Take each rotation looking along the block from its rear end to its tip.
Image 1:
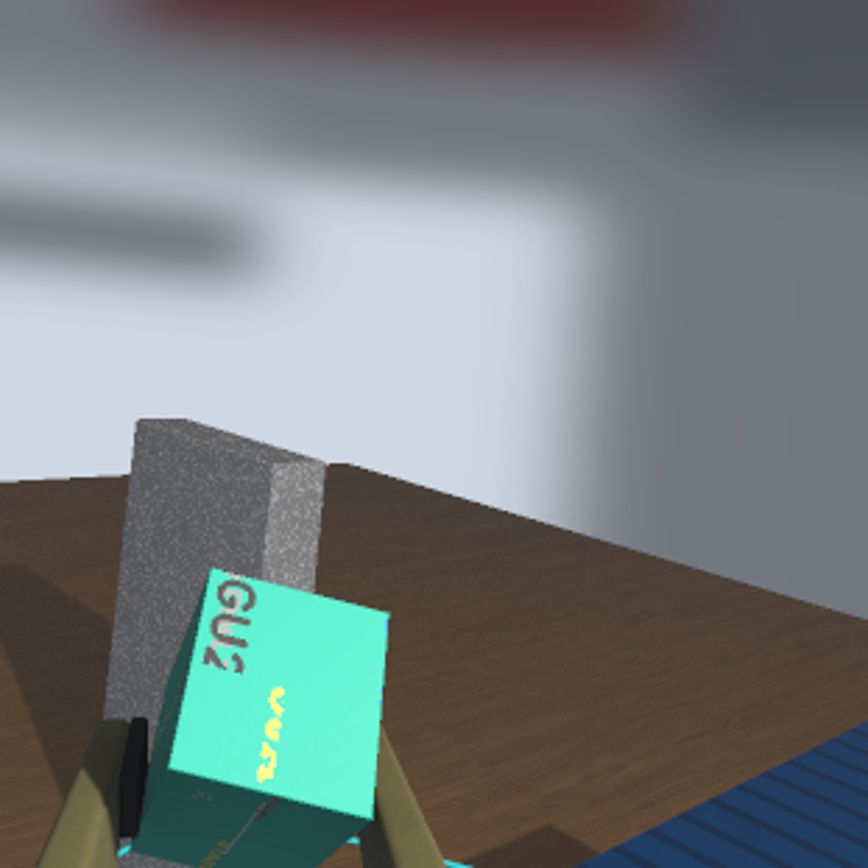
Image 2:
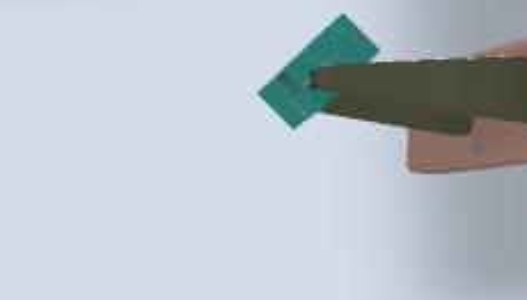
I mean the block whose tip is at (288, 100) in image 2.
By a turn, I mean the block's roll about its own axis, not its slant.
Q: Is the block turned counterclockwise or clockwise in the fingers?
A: clockwise
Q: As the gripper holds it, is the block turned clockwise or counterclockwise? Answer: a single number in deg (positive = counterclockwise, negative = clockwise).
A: -11.6
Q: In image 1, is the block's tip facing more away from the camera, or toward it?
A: away
